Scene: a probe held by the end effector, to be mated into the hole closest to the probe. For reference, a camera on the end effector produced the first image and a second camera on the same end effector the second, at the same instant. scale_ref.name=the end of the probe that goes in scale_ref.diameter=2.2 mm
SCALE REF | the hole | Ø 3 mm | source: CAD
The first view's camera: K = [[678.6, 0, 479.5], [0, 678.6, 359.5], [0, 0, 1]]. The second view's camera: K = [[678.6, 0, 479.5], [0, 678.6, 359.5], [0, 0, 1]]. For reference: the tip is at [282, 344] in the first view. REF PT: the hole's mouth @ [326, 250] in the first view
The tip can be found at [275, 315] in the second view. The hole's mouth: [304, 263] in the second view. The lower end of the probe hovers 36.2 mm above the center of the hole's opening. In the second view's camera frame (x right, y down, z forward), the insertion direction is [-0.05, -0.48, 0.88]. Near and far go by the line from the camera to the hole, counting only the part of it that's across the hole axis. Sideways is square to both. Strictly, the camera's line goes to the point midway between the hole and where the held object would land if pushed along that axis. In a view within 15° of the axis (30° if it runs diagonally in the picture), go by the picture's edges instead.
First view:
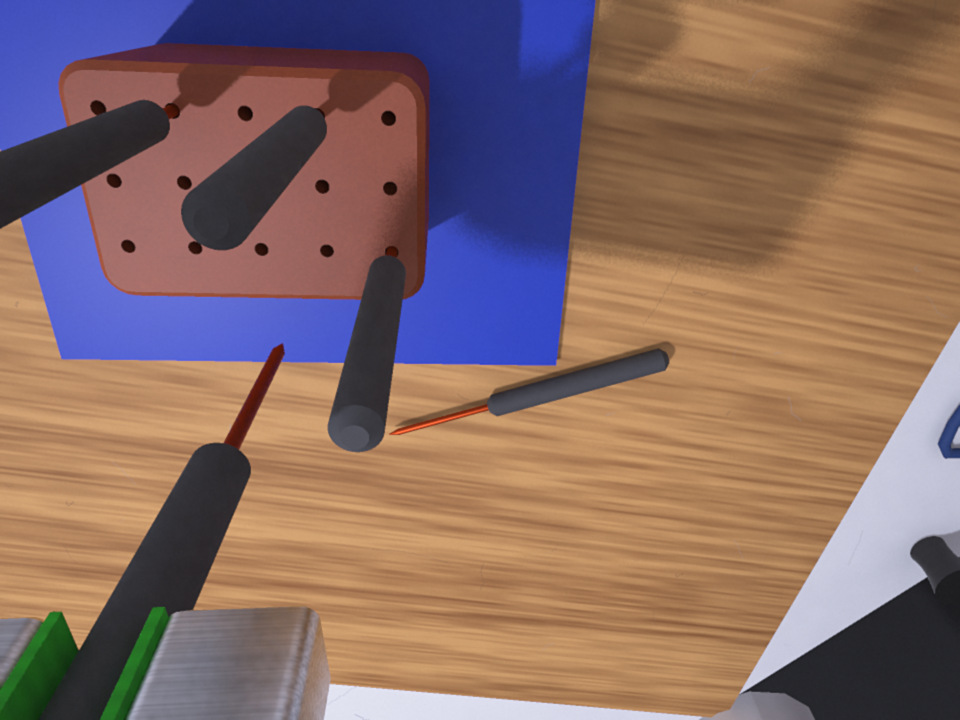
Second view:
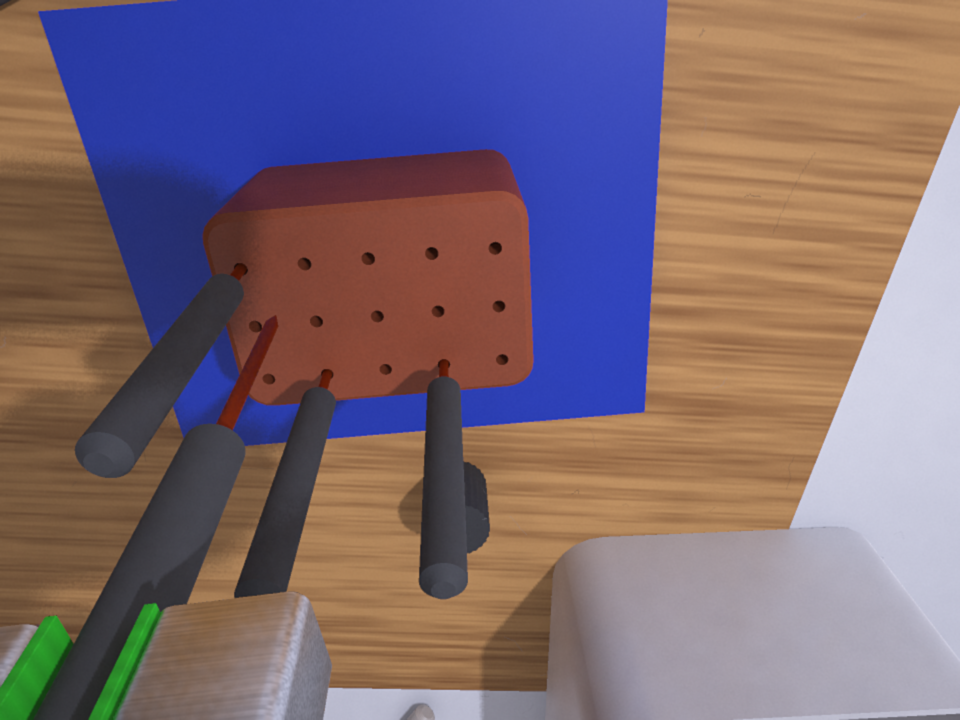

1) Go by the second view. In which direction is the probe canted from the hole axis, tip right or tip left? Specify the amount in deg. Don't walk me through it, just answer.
Left, 1°
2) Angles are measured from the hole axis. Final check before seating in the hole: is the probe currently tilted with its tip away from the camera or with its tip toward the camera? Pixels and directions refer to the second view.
It is tilted with its tip 2° toward the camera.
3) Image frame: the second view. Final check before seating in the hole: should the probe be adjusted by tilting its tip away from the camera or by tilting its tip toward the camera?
It should be adjusted by tilting its tip 2° away from the camera.
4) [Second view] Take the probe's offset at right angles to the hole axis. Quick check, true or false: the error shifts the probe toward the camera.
True
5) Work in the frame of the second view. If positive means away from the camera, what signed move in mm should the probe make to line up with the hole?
+4.7 mm
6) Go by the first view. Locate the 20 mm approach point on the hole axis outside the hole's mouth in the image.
[311, 286]
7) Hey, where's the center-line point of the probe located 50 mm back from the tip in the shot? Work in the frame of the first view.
[182, 544]
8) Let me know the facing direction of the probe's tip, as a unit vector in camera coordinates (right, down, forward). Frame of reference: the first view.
[-0.04, -0.45, 0.89]
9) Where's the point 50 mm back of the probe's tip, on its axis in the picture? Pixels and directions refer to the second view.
[176, 529]
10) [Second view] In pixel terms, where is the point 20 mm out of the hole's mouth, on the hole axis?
[285, 300]
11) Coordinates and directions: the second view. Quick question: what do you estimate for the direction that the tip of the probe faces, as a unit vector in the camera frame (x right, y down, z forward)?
[-0.05, -0.51, 0.86]
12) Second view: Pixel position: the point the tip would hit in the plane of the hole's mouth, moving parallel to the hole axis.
[312, 245]
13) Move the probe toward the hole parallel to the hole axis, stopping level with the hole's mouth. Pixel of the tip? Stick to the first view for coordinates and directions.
[316, 268]
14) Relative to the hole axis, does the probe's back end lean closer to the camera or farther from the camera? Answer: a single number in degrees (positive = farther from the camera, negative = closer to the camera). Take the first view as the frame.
-2
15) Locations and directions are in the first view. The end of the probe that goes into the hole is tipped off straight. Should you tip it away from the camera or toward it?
toward
